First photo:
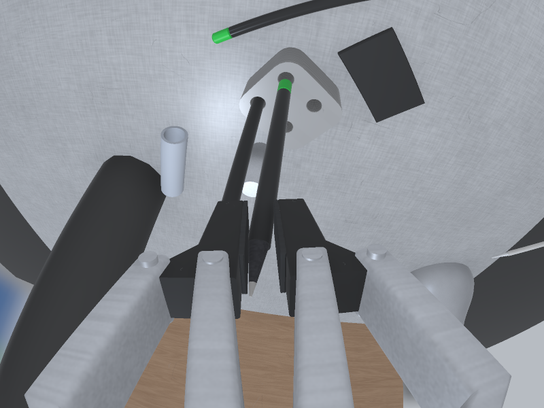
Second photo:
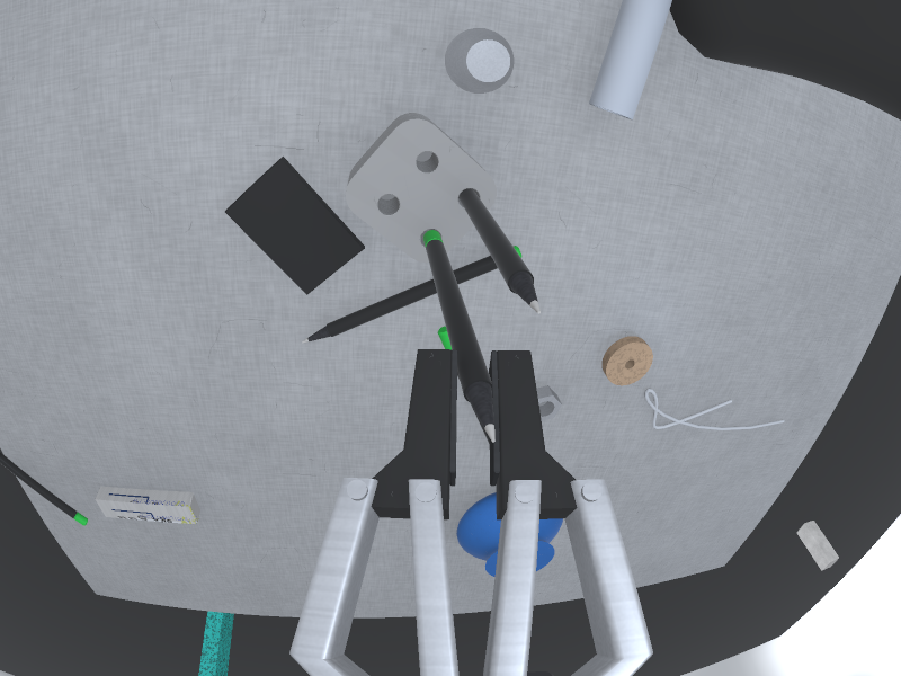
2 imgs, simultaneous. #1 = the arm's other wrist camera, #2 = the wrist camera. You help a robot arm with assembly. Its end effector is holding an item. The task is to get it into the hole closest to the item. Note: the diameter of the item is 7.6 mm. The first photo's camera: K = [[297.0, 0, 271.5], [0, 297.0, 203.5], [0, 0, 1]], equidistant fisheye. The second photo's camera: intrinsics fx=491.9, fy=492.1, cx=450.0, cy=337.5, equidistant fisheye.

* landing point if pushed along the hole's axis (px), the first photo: (285, 82)
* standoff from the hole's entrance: 3 mm
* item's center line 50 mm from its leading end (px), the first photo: (276, 135)

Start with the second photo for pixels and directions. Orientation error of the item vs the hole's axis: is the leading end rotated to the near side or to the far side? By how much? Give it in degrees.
0°

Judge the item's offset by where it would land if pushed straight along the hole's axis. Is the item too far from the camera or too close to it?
Too close to the camera, by 2 mm.

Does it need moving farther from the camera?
Yes.
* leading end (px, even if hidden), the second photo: (431, 237)
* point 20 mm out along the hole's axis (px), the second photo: (436, 256)
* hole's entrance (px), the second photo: (431, 239)
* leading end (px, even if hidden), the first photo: (285, 84)
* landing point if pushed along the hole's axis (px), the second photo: (431, 235)
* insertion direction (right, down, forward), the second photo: [-0.14, -0.53, 0.84]
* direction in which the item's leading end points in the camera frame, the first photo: [0.11, -0.76, 0.64]

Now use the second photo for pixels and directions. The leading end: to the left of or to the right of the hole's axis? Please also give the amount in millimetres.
right, 1 mm

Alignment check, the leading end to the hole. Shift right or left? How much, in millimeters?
left, 1 mm
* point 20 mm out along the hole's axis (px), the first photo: (283, 95)
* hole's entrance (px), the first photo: (286, 79)
